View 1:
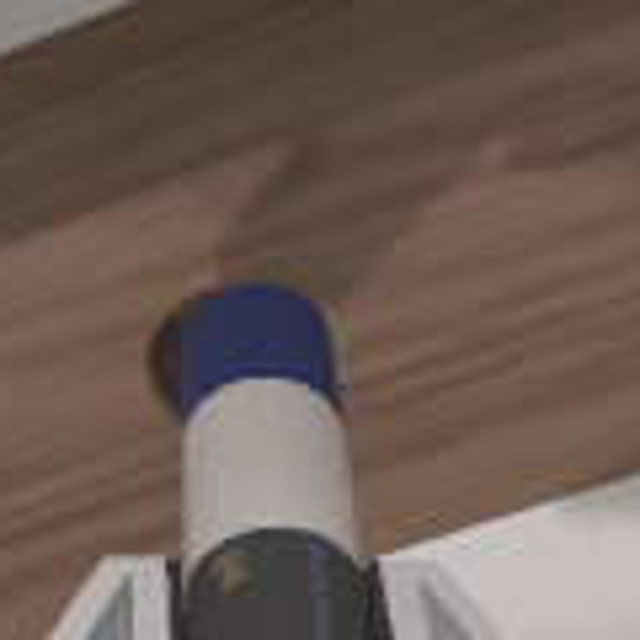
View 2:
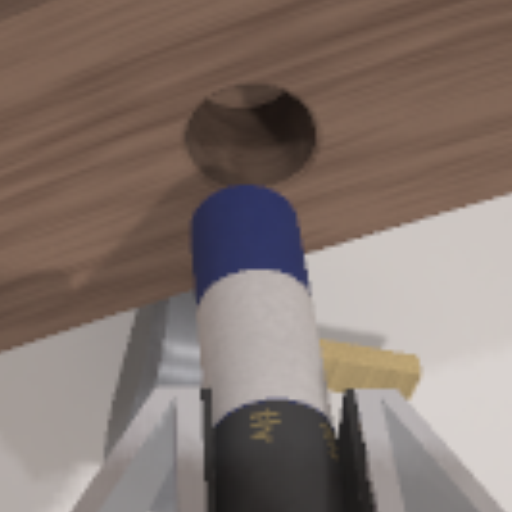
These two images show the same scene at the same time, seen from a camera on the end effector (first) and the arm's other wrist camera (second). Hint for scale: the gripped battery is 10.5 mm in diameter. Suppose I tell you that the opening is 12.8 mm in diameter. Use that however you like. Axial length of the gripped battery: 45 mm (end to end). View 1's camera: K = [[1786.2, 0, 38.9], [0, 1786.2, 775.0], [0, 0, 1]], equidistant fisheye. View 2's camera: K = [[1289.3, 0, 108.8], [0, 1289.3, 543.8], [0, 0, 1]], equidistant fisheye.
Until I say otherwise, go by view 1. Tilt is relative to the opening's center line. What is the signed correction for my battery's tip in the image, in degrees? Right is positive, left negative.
-2°
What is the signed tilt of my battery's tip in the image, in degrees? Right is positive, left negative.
2°
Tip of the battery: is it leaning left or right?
Right.
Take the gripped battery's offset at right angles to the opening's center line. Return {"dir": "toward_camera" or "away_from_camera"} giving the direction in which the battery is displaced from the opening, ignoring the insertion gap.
{"dir": "toward_camera"}
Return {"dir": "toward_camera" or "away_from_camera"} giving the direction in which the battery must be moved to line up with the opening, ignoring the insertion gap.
{"dir": "away_from_camera"}
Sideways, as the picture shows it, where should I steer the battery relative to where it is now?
Further left
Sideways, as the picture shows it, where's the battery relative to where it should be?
Too far right
